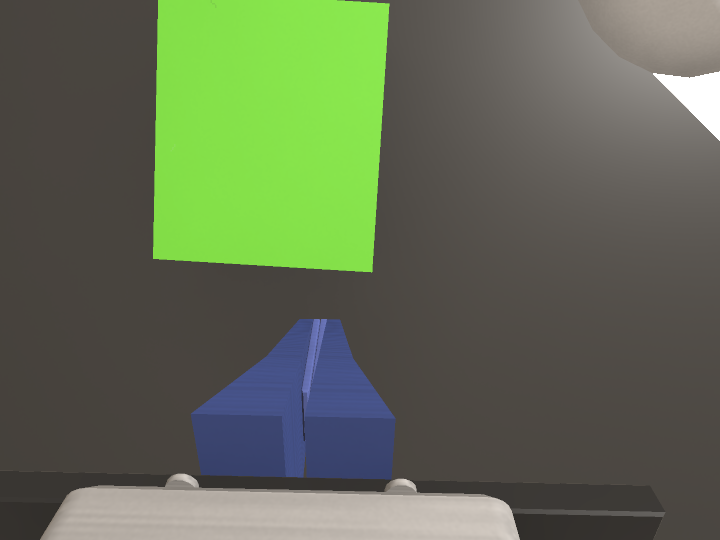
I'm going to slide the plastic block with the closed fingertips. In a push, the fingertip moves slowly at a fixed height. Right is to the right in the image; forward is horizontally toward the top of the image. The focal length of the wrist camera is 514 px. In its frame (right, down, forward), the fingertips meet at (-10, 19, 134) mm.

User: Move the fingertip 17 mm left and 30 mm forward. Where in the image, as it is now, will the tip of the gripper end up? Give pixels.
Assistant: (252, 227)

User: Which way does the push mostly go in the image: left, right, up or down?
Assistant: up

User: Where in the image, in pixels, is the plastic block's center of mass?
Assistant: (278, 143)

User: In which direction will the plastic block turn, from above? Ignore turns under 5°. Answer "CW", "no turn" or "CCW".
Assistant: CW

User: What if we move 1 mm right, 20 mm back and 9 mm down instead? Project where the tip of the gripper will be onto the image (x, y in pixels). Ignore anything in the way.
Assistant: (328, 404)

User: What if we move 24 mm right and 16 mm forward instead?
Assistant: (412, 280)
